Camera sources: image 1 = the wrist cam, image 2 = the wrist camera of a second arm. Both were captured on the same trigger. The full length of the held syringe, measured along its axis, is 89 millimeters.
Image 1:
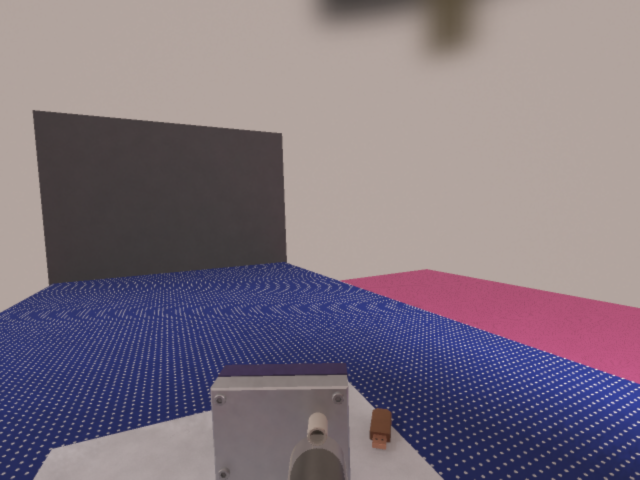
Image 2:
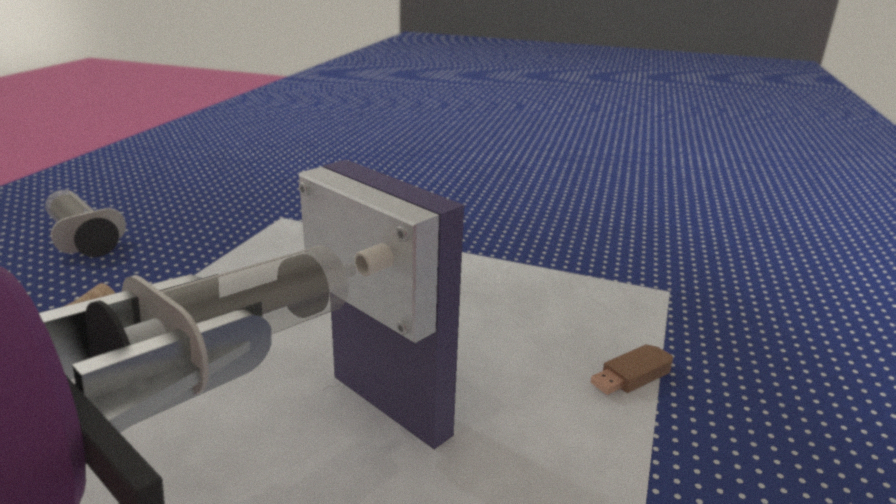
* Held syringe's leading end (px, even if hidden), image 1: [317, 444]
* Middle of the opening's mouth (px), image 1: [317, 437]
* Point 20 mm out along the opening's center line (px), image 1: [315, 469]
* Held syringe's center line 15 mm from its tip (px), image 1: [317, 467]
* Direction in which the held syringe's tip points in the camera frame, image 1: [-0.01, 0.02, 1.00]
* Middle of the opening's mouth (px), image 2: [361, 264]
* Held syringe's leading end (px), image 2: [351, 269]
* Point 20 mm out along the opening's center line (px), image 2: [318, 282]
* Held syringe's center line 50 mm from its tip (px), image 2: [232, 309]
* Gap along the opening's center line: 5.1 mm
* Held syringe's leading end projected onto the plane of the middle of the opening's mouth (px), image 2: [362, 265]
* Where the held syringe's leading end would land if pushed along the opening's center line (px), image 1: [317, 437]
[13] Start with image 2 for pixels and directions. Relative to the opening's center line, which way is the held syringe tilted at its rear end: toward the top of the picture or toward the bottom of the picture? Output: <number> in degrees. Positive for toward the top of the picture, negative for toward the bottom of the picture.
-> +3
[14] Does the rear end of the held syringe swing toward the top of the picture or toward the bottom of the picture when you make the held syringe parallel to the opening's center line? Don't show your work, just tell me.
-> Down
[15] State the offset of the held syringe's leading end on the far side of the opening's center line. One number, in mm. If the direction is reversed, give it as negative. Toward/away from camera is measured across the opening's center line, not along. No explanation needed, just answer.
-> -0.2
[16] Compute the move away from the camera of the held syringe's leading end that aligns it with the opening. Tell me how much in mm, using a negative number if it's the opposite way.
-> +0.2
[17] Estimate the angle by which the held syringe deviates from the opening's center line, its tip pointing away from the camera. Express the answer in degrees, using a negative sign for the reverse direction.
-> +5
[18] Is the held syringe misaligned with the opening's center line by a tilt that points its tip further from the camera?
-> Yes
